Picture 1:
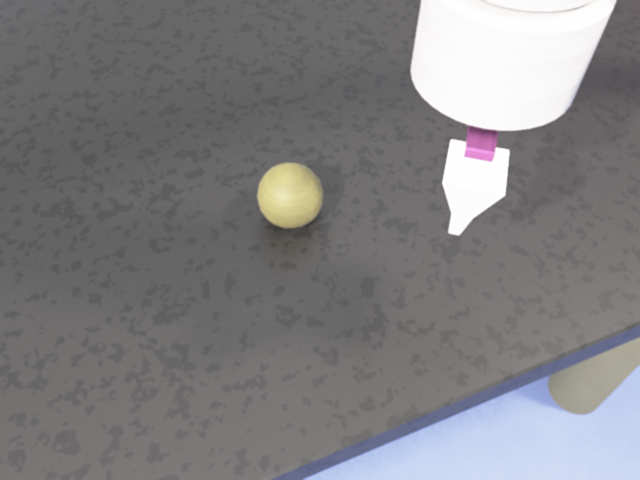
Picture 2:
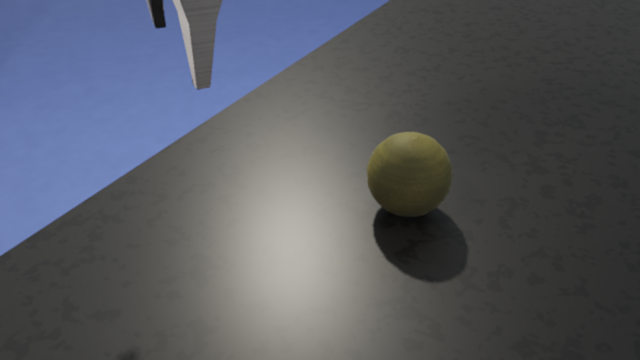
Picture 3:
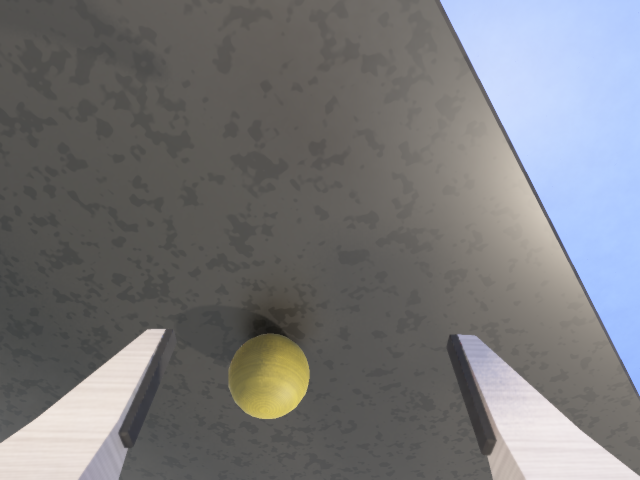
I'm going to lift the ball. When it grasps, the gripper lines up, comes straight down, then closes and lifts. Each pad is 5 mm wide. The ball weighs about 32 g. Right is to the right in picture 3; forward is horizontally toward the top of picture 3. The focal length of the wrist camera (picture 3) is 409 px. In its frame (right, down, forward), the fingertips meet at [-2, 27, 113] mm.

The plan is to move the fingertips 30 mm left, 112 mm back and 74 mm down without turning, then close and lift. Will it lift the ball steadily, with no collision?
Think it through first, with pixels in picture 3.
Open fingertips: [200, 382] and [330, 385]
Their height above the table: 28 mm
Way in: clear.
The fingers overlap it by 18 mm from their tips.
Width at the pads: 45 mm
Once gripped, the pads press on it about 10° from head-on.
Weight: about 32 g
Center of mass: [269, 375], 2 mm horizontally from the middle of where it's gripped
The pads can hold that.
Answer: Yes.

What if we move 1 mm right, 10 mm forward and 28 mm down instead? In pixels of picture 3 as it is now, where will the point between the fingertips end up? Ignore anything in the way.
[317, 250]

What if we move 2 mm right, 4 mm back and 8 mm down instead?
[320, 327]

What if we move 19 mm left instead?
[244, 336]

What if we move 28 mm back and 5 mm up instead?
[312, 414]

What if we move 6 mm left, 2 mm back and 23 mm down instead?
[294, 289]

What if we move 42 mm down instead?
[314, 252]

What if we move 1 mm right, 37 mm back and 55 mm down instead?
[319, 306]
